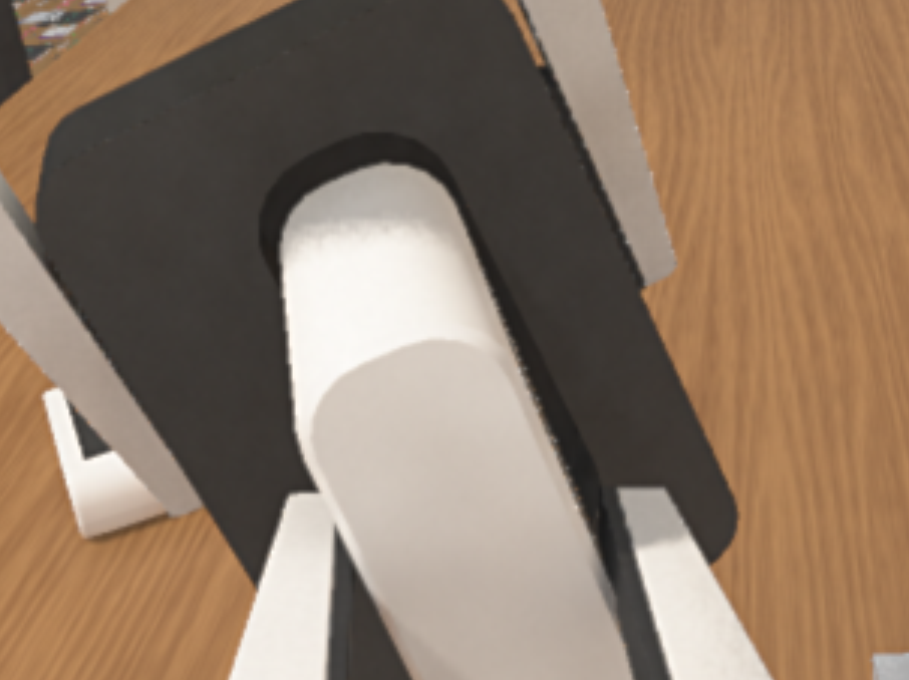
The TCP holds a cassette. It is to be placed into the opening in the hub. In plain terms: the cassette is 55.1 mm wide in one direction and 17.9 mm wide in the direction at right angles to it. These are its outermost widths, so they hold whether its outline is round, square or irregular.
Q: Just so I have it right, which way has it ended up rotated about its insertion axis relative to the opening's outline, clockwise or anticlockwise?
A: Clockwise
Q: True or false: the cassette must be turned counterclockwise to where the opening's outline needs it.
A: True
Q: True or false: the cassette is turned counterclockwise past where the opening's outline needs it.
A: False
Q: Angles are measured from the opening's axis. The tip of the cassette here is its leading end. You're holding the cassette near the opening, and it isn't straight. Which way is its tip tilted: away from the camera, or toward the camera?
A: away
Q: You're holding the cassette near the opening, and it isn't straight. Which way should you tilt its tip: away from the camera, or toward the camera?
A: toward
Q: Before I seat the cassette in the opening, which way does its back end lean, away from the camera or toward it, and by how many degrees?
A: Toward the camera, by 2 degrees.
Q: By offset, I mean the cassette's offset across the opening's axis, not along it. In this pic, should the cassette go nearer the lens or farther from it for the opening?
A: Farther
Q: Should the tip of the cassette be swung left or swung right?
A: It should be swung left.
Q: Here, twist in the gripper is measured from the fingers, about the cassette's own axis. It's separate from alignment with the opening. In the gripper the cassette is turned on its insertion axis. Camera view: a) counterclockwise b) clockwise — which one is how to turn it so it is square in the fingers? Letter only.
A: b
